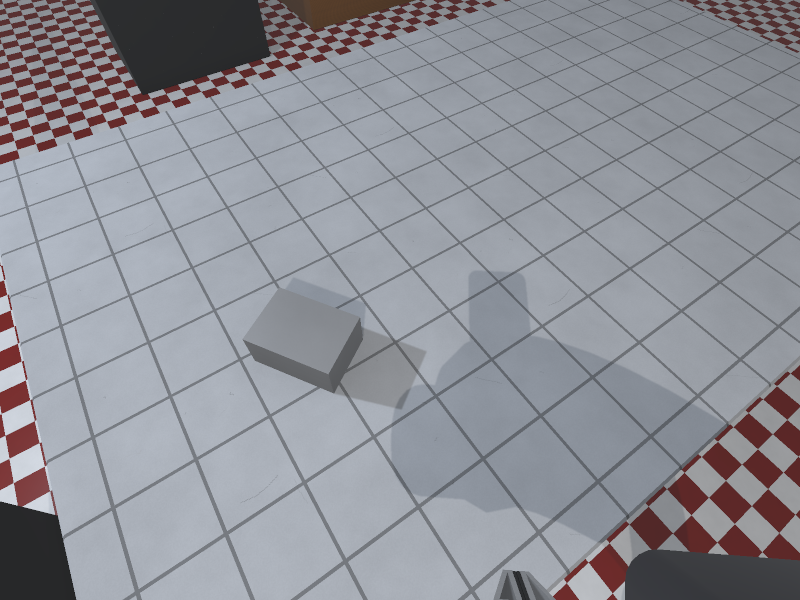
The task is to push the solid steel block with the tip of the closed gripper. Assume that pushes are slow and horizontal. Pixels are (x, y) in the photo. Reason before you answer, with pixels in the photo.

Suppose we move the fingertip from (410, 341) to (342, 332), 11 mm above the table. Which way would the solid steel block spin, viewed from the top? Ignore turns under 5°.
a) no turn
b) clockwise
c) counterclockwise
Center of mass: (306, 339)
Looking along the push, its line passes 10 mm right of the center of mass.
Pushing on the right turns it counterclockwise.
Answer: c
